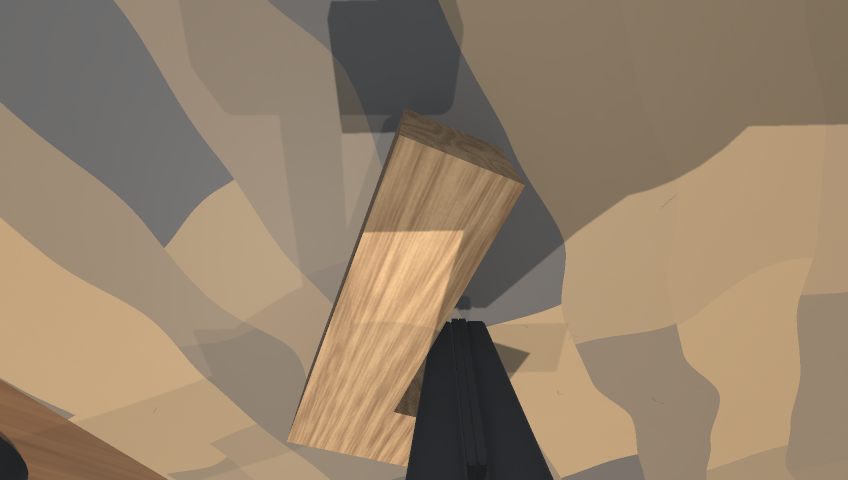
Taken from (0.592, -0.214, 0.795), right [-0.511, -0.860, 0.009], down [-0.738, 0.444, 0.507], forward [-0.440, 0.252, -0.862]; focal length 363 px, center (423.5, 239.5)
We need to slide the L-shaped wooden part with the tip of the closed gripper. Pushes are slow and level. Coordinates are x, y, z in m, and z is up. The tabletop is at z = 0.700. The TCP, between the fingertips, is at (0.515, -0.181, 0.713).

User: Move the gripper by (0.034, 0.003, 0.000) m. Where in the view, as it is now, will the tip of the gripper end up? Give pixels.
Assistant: (389, 263)

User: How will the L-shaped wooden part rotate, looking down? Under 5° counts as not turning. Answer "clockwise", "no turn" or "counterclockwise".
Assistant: counterclockwise
